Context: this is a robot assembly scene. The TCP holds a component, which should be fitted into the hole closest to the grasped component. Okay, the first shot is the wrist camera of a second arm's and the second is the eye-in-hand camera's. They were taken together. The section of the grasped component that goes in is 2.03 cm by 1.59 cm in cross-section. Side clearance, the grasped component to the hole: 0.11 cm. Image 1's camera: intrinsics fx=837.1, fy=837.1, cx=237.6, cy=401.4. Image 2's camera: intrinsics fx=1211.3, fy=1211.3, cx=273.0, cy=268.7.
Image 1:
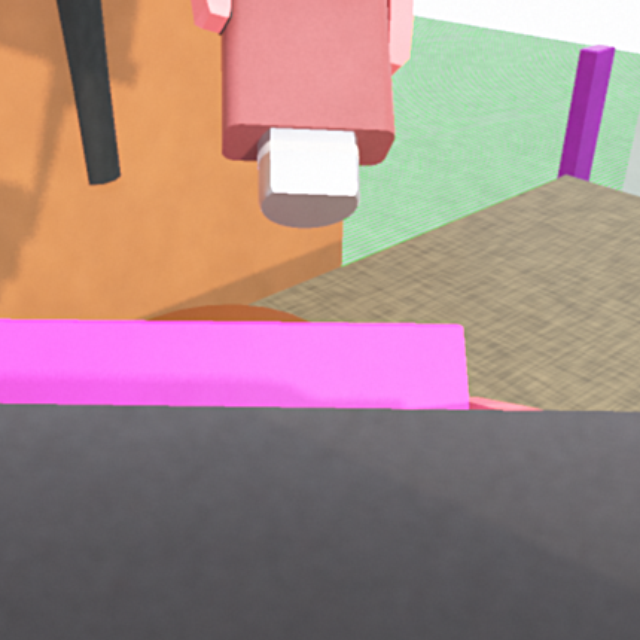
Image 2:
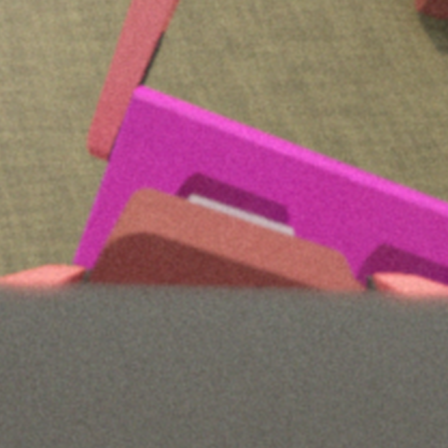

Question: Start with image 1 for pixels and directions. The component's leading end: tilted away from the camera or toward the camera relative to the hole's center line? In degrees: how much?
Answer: 0 degrees

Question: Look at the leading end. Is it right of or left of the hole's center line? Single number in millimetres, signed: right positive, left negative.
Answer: +0.4

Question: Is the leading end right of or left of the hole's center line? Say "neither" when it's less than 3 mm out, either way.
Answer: neither

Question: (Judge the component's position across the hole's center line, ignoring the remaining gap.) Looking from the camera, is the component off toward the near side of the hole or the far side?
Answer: Near side
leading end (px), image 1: (309, 206)
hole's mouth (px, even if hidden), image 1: (311, 350)
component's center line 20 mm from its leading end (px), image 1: (306, 118)
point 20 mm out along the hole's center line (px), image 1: (308, 254)
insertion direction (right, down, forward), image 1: [0.01, 0.97, -0.25]
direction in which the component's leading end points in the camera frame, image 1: [0.01, 0.97, -0.25]
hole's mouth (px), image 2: (228, 223)
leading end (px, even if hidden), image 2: (231, 244)
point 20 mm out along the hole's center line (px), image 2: (227, 244)
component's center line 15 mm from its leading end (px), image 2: (230, 264)
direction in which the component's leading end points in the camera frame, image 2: [-0.03, -0.22, 0.98]
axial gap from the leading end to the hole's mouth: 29.4 mm
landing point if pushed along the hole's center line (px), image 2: (232, 213)
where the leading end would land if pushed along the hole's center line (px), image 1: (313, 347)
